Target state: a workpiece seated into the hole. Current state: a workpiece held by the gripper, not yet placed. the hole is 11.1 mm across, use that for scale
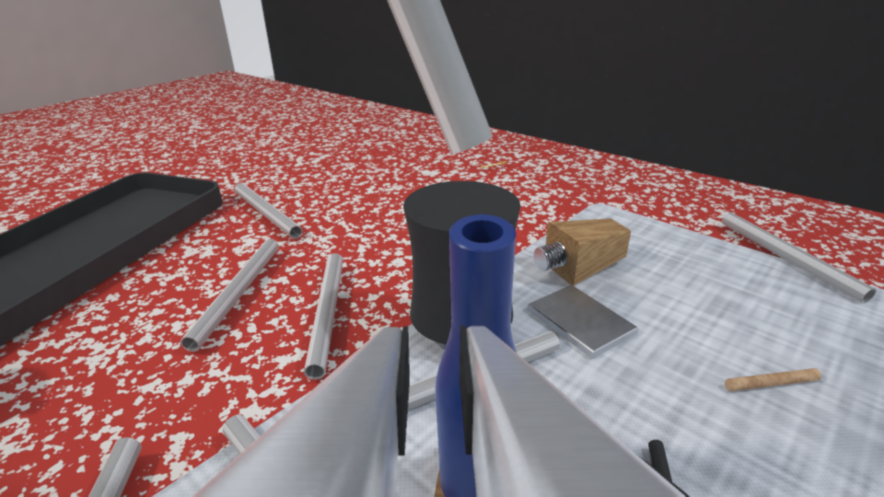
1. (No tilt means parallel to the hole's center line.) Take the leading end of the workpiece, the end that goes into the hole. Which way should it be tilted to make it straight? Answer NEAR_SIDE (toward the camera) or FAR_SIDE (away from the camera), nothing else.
FAR_SIDE
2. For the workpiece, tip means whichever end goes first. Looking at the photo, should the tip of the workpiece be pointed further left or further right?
It should be pointed further left.
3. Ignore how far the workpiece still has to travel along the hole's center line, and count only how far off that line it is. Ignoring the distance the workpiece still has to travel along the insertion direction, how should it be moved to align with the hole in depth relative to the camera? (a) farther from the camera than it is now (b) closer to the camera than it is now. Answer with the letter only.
a
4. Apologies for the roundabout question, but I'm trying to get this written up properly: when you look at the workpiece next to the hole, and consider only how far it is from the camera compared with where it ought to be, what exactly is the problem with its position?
It's too close to the camera
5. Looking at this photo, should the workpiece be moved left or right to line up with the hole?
It should be moved right.
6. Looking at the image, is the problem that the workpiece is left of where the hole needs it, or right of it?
It's left of it.
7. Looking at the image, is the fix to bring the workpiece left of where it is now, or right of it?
The fix is to bring it right.
